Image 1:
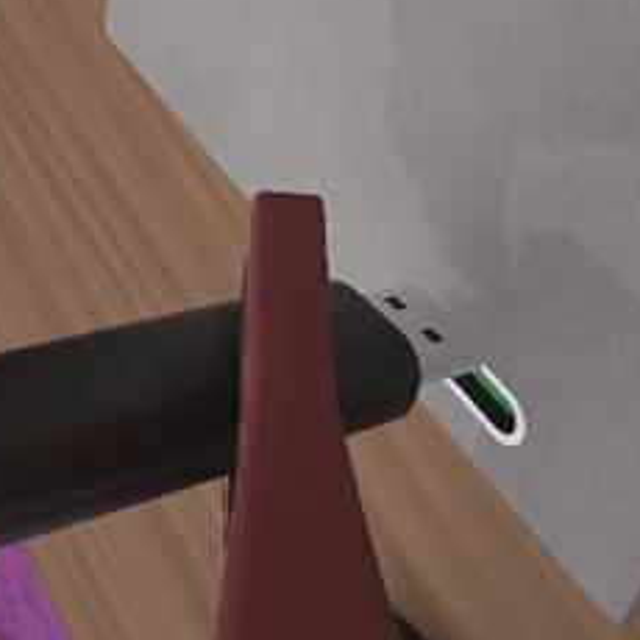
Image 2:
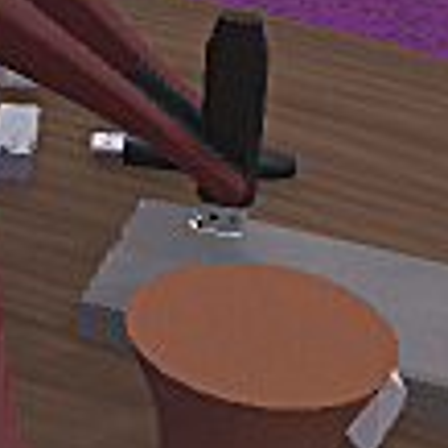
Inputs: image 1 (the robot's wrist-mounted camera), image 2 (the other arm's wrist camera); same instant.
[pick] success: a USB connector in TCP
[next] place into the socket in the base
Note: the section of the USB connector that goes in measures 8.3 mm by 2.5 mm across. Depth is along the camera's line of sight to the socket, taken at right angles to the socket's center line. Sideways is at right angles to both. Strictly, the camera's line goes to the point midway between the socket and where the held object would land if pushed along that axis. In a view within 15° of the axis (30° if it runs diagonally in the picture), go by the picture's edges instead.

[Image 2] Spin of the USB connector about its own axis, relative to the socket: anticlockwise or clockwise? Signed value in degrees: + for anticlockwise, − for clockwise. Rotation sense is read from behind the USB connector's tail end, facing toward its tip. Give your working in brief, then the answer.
Across its tip, its midline runs from (200, 225) to (244, 231)
Matched to the socket, that would run from (201, 224) to (244, 233)
So it's rolled about 7° anticlockwise
Answer: 7

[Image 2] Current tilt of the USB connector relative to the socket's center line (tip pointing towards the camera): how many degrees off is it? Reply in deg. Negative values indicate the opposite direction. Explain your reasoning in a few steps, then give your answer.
If it were straight, the USB connector would be seen about 63° from end-on
It's seen about 53° from end-on
Its tail end leans 63 - 53 = 10° nearer to the camera, so its tip points further from the camera
Answer: -10

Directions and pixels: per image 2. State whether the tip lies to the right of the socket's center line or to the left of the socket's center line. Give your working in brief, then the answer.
Tip at (222, 228), socket at (216, 227)
Gap along the axis ≈ 2.8 mm
Pushed straight in, it lands at (220, 242)
Its miss has a component of 5.8 px to the right
Scale that way ≈ 5.32 px/mm
Offset = 5.8 / 5.32 = 1.1 mm
Answer: right

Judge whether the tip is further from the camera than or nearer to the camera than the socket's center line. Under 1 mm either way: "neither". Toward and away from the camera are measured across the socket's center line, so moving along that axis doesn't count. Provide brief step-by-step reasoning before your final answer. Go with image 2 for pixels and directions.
Image 2: tip at (222, 228), socket at (216, 227)
Image 1: tip at (444, 324), socket at (474, 383)
Let g be the gap along the axis, d the offset away from image 2's camera, and s the offset to the right in image 2
s ≈ 1.1 mm
In image 2 it looks 0.0 mm out along the axis: 0.89 g + 0.45 d = 0.0
In image 1 it looks -4.3 mm across the axis (down is positive): 0.61 d - 0.79 s = -4.3
Solving: g = 2.8 mm, d = -5.6 mm
Answer: nearer

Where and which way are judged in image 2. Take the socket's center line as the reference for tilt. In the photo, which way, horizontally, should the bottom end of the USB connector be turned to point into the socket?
Left
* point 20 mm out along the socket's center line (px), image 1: (232, 493)
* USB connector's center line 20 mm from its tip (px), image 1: (198, 391)
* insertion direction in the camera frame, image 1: [0.83, -0.25, 0.50]
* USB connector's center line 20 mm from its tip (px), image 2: (230, 137)
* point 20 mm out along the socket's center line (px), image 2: (228, 130)
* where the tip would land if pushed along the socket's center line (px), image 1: (475, 311)

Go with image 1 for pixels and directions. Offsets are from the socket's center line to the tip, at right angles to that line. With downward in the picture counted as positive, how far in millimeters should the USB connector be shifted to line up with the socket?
+4.4 mm

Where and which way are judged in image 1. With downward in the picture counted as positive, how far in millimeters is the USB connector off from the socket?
-4.4 mm

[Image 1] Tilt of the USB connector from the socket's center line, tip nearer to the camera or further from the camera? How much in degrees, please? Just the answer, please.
9 degrees further
